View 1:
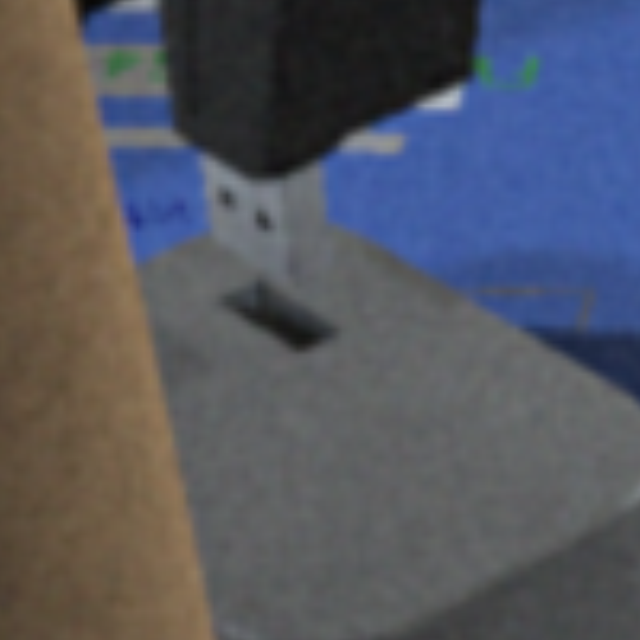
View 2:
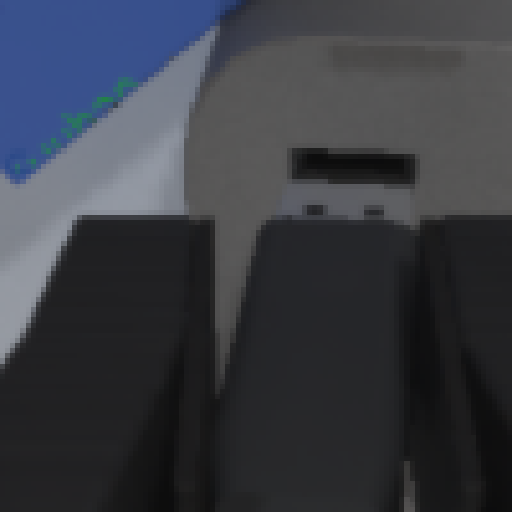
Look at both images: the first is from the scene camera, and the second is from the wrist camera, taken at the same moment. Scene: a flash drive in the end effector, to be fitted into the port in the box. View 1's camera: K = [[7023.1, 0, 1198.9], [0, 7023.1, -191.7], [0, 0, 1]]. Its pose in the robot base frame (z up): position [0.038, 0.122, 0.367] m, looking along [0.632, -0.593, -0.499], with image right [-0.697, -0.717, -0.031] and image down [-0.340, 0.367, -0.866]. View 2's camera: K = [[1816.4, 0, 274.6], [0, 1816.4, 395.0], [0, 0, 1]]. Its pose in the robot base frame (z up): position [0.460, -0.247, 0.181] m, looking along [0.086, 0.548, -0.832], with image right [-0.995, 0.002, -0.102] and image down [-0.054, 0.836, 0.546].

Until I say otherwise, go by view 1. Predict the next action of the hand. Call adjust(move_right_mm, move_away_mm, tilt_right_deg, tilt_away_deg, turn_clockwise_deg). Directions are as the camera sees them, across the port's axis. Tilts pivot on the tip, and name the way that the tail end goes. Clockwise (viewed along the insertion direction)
adjust(0.0, 0.0, 0, 0, 0)
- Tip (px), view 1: [272, 254]
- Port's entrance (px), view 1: [279, 316]
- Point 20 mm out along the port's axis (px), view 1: [257, 123]
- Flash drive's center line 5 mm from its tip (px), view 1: [266, 206]
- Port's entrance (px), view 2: [352, 173]
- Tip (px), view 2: [348, 204]
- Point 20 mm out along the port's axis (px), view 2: [337, 275]
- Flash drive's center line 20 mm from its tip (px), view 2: [331, 313]
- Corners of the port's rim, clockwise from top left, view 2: [289, 148], [417, 153], [415, 198], [289, 192]
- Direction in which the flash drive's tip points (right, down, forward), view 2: [0.10, -0.55, 0.83]
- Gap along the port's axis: 6.5 mm
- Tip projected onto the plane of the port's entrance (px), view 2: [352, 173]
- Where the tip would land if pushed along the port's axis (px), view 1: [279, 316]
